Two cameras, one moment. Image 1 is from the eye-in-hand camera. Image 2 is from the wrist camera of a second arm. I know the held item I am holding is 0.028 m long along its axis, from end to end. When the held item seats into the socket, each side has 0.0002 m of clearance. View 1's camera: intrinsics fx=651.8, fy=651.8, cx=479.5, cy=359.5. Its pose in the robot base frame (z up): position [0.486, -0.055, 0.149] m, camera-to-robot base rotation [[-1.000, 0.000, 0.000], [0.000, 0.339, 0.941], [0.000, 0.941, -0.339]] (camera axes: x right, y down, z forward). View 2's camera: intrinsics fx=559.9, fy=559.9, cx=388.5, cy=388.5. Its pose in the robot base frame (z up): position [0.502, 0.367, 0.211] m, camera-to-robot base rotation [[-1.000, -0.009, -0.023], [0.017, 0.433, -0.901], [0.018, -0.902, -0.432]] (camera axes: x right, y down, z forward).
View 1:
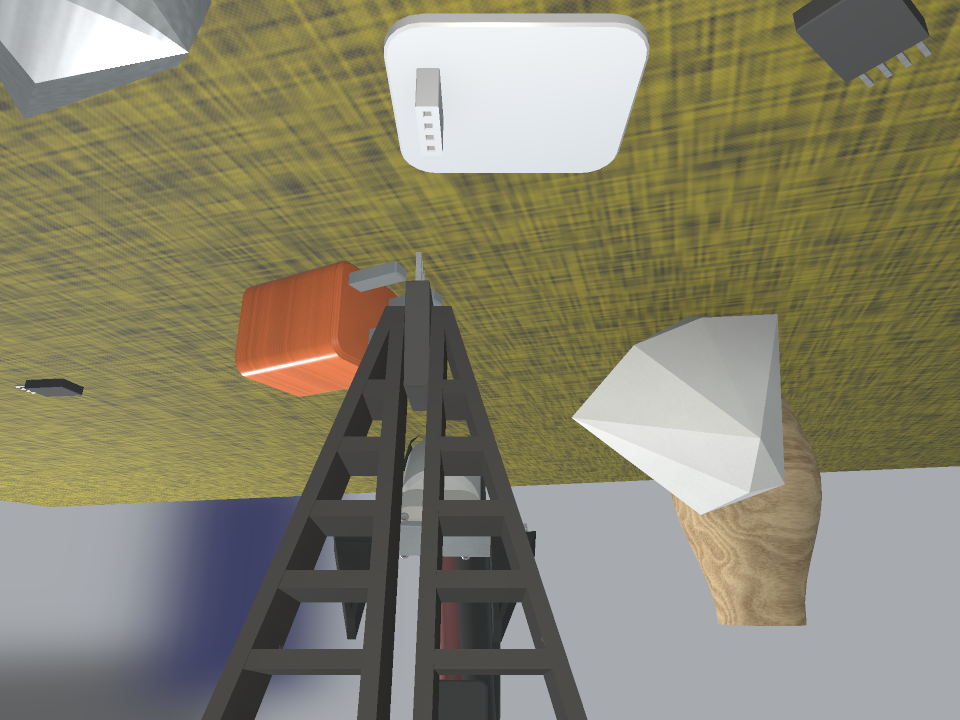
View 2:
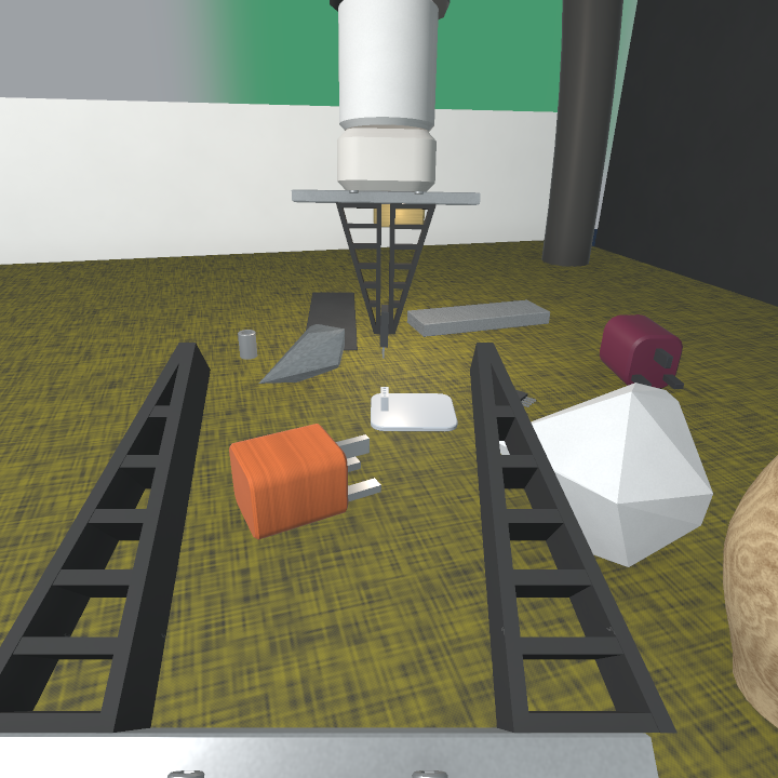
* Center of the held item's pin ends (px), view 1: (421, 266)
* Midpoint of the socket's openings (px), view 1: (429, 132)
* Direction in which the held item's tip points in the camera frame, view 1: [-0.03, -0.93, 0.36]
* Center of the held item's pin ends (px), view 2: (383, 354)
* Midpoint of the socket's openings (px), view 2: (384, 391)
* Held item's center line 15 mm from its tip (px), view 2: (384, 330)
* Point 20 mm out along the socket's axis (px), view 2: (385, 362)
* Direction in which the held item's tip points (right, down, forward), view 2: [-0.04, 0.91, 0.41]
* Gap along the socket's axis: 27.6 mm
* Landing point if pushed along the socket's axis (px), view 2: (382, 396)
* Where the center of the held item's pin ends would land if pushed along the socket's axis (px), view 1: (425, 152)
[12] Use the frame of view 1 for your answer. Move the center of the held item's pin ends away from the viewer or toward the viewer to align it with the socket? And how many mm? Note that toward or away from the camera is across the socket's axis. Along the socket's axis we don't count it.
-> 6.7 mm toward
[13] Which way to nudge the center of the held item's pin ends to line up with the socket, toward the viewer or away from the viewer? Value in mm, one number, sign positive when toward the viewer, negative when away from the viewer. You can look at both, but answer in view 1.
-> 6.7
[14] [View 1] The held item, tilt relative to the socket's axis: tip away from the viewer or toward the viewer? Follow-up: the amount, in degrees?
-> 1° away
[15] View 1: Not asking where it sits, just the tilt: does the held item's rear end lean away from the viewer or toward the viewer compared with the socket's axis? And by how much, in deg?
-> 1° toward
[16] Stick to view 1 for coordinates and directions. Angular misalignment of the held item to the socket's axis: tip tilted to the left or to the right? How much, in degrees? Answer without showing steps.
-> 1° left
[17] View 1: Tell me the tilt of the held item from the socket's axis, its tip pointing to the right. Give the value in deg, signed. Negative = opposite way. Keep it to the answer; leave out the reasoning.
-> -1
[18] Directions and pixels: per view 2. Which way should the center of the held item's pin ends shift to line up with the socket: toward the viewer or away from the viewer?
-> Away
